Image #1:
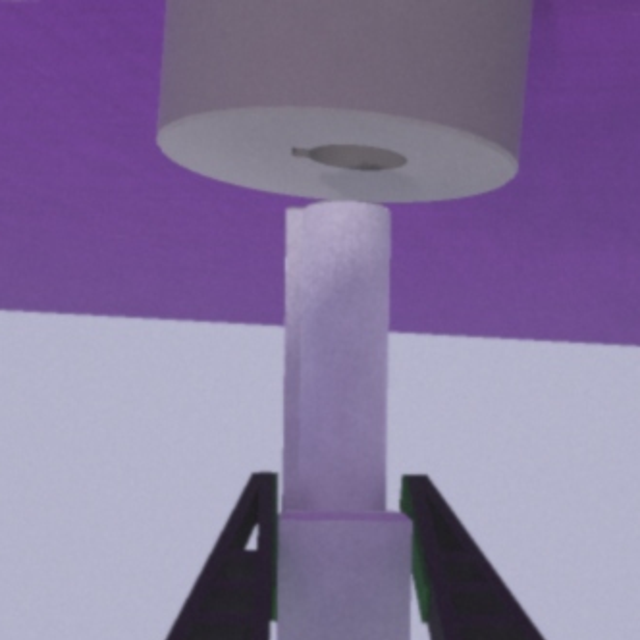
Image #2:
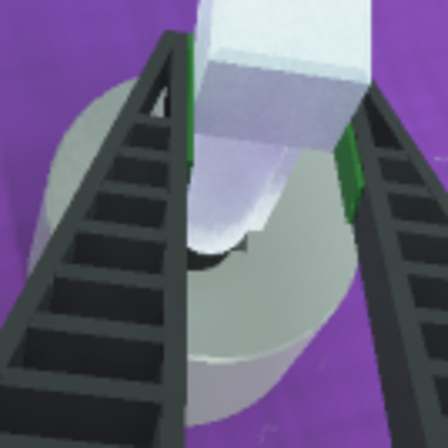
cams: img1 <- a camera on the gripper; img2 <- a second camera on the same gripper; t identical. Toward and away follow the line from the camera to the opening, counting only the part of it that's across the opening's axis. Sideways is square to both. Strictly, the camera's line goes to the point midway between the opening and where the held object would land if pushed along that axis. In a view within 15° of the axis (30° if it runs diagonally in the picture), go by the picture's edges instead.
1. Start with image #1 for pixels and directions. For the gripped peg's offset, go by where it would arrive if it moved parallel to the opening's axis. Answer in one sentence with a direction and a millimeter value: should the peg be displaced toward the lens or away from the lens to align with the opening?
It should be displaced 1 mm away from the lens.

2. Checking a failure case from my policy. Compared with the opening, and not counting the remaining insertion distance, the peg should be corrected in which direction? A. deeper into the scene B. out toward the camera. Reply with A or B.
A

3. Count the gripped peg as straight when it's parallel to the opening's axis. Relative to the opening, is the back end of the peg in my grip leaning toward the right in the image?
Yes

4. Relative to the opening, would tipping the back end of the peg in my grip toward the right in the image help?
No

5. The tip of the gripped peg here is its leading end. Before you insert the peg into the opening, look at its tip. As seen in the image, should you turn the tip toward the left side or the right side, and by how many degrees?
The right side, 3.8 degrees

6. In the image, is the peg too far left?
Yes

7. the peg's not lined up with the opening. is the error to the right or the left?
to the left

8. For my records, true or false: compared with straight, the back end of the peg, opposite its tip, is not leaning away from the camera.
True

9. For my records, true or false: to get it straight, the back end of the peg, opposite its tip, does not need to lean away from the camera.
False
